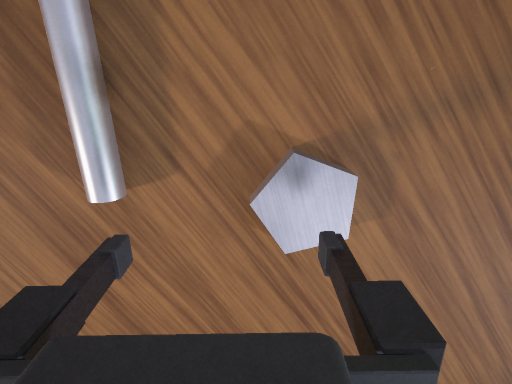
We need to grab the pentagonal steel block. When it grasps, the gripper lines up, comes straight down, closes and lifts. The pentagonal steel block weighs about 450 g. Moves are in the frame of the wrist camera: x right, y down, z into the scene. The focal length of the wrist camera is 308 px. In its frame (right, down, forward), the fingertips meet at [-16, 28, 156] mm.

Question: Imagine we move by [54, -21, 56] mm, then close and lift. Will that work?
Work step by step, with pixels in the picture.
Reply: Open fingertips: [242, 203] and [380, 200]
Their height above the table: 8 mm
Way in: clear.
The fingers overlap it by 9 mm from their tips.
Width at the pads: 68 mm
Once gripped, the pads press on it head-on.
Weight: about 450 g
Center of mass: [305, 202], 4 mm horizontally from the middle of where it's gripped
The pads can hold that.
Answer: Yes
